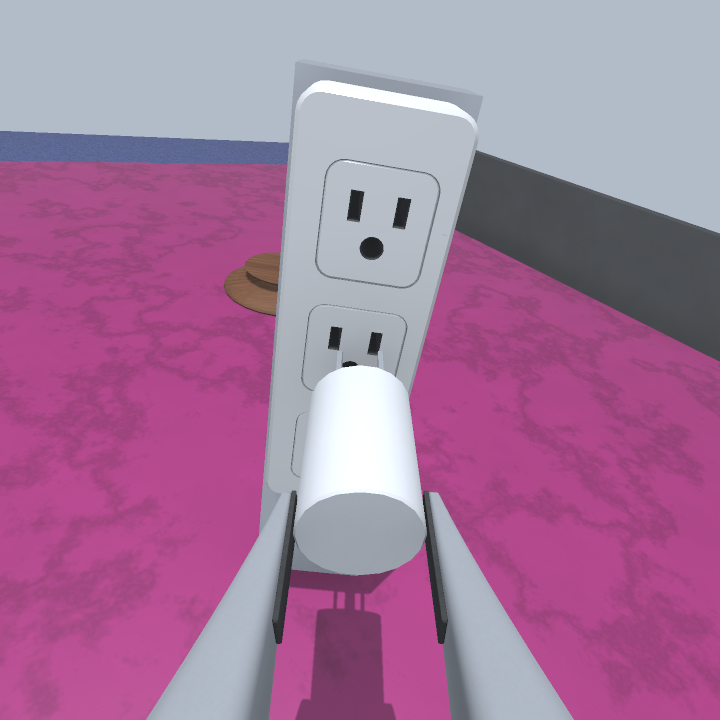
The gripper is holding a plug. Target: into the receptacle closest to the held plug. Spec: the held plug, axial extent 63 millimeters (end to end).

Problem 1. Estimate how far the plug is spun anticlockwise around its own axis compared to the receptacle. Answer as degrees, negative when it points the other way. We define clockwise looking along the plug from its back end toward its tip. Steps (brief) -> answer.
Across its tip, its midline runs from x=338, y=371 to x=381, y=371
Matched to the receptacle, that would run from x=338, y=369 to x=381, y=374
So it's rolled about 9° anticlockwise
Final answer: 9
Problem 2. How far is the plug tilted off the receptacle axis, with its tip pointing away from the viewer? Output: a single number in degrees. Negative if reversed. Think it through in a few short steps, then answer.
If it were straight, the plug would be seen about 34° from end-on
It's seen about 34° from end-on
Its back end leans 34 - 34 = 0°
Final answer: 0
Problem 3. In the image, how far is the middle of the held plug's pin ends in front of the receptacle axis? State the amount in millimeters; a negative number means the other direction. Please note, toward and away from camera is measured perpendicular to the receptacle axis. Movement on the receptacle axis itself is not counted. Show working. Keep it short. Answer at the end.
Tip at x=360, y=371, receptacle at x=352, y=354
Gap along the axis ≈ 1.3 mm
Pushed straight in, it lands at x=360, y=369
Its miss has a component of 14.8 px away from the viewer
Scale that way ≈ 2.59 px/mm
Offset = 14.8 / 2.59 = 5.7 mm
Final answer: -5.7
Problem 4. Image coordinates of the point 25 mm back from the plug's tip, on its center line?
x=360, y=421
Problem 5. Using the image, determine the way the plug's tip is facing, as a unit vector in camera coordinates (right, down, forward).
[0.00, -0.55, 0.84]
